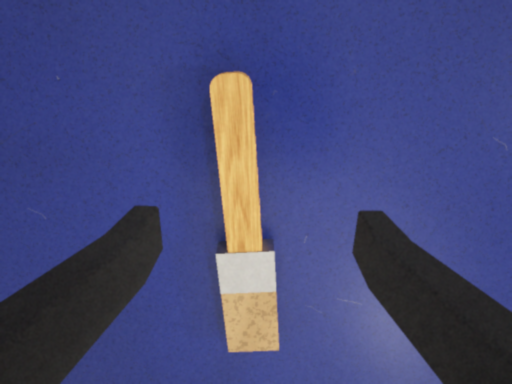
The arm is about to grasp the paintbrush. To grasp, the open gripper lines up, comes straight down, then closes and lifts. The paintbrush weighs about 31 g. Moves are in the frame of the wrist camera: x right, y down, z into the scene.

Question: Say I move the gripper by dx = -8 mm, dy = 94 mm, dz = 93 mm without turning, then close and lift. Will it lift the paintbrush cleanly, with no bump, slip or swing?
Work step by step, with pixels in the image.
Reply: Open fingertips: (189, 360) and (299, 363)
Their height above the table: 7 mm
Way in: clear.
Between the pads: nothing. They close 4 mm to the side of it.
Answer: No

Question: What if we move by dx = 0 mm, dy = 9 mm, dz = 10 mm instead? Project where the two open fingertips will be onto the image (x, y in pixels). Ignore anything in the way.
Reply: (167, 248) and (347, 252)

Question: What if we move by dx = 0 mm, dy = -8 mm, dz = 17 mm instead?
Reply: (172, 205) and (342, 208)

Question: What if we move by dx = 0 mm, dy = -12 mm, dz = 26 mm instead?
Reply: (177, 194) and (337, 197)

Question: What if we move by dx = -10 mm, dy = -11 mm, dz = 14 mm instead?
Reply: (147, 196) and (320, 200)
